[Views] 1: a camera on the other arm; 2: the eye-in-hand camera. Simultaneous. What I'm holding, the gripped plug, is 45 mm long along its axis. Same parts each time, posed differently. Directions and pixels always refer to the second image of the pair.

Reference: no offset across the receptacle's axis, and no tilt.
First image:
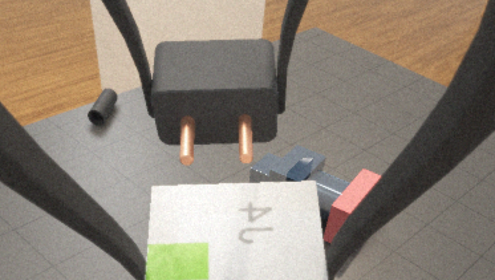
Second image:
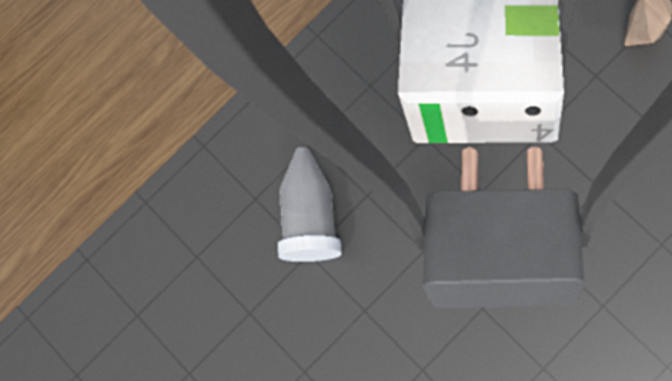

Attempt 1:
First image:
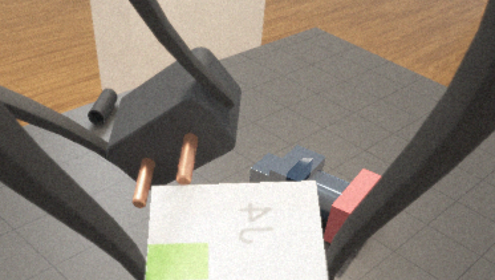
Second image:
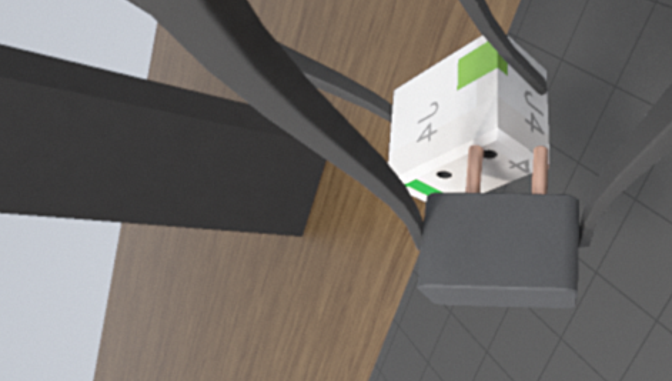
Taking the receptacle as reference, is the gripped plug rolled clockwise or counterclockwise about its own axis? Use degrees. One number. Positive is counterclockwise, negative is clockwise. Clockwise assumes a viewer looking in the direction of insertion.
-35
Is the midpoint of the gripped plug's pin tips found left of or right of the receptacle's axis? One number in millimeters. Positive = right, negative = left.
+12.7
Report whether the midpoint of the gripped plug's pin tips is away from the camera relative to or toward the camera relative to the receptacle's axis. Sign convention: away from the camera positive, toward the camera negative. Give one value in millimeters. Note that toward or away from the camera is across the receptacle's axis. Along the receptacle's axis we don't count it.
-11.6
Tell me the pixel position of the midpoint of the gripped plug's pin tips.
(508, 147)
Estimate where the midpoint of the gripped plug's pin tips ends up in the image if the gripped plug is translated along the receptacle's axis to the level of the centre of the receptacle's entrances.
(508, 145)

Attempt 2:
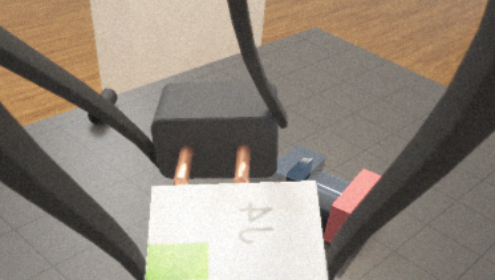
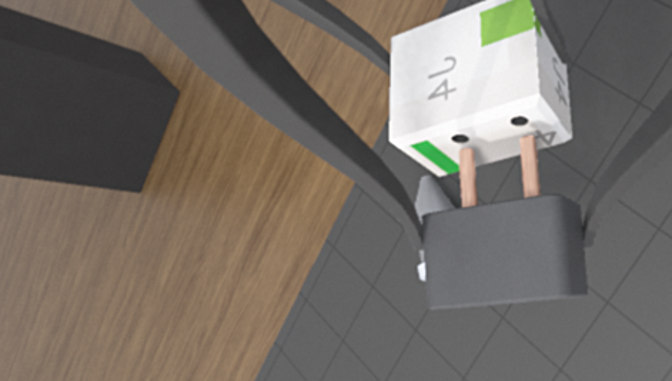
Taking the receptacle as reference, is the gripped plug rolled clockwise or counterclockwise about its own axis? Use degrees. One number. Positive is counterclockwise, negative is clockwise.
-2
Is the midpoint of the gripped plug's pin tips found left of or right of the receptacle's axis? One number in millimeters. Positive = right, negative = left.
+1.8
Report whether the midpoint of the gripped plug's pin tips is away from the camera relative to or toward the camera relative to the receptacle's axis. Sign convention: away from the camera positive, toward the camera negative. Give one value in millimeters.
-0.5
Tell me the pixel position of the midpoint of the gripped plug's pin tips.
(496, 143)
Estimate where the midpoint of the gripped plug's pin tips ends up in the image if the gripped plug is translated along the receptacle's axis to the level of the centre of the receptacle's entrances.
(495, 129)
